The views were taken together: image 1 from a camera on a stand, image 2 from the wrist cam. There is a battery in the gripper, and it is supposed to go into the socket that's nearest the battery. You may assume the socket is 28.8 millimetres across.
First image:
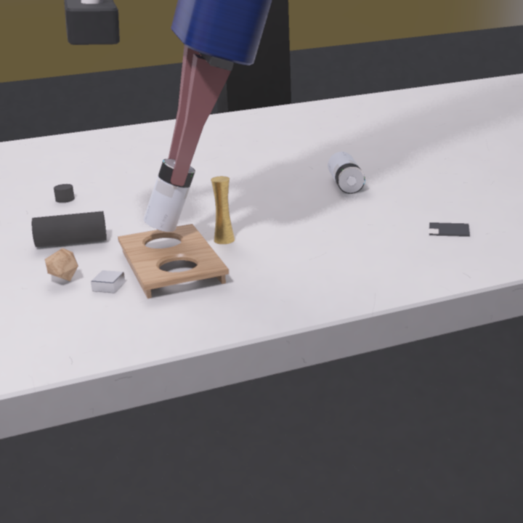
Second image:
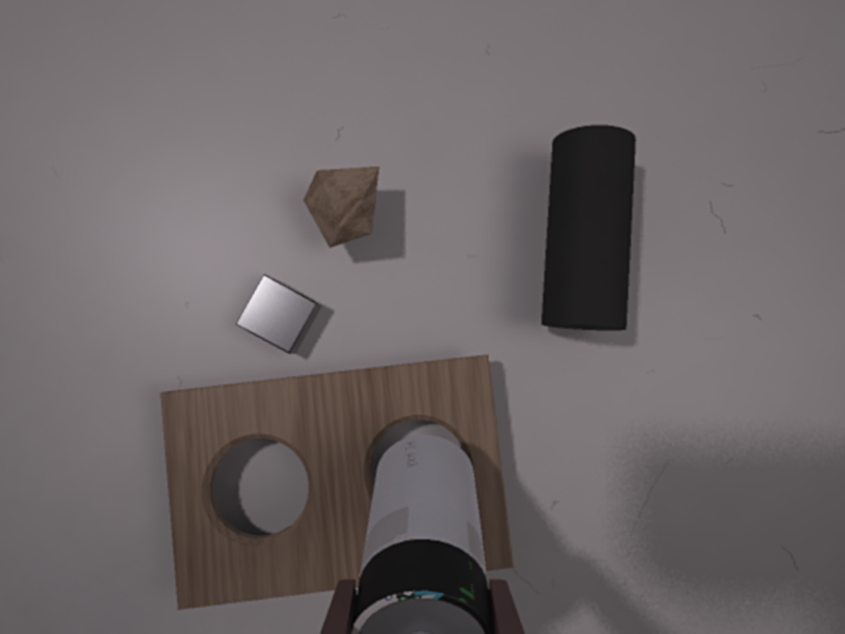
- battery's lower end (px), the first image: (159, 224)
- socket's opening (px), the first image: (162, 240)
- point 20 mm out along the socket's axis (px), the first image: (160, 216)
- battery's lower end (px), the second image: (425, 476)
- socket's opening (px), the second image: (418, 470)
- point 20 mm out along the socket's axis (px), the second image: (419, 488)
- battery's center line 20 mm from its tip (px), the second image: (424, 529)
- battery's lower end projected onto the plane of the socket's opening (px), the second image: (424, 466)
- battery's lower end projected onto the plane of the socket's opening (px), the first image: (161, 239)
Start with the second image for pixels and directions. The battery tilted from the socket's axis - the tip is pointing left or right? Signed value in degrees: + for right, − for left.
2
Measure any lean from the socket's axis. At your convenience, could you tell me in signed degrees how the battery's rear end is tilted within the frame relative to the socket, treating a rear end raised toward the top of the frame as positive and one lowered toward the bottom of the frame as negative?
-23°
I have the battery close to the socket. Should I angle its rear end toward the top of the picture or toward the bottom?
Top
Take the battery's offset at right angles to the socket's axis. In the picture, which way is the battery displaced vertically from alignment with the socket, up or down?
Up
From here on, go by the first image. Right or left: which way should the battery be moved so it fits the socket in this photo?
right
